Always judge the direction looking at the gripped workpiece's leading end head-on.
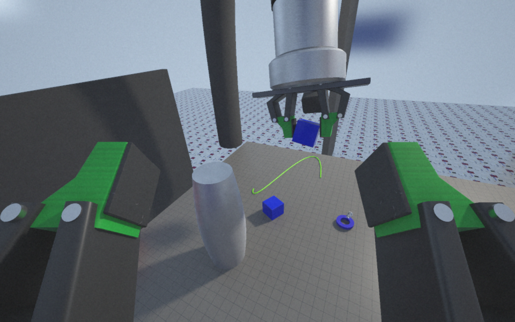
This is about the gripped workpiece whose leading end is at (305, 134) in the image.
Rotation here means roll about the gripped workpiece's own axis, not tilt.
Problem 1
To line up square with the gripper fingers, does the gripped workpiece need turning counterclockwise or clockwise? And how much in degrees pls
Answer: Counterclockwise, 18 degrees
